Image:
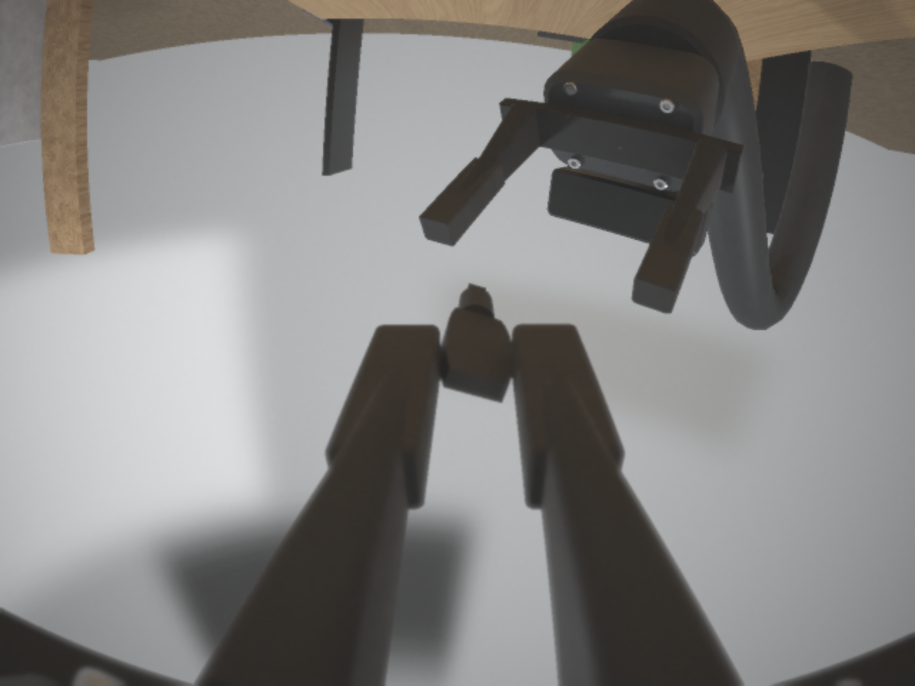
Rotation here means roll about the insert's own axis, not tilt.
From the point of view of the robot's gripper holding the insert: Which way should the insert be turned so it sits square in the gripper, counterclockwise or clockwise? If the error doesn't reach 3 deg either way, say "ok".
counterclockwise
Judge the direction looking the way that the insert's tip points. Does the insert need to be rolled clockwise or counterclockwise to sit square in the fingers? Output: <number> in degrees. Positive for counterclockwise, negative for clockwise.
18
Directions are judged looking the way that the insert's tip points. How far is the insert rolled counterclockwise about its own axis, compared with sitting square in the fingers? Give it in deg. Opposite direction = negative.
-18
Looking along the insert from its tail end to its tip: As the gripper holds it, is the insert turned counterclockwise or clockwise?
clockwise
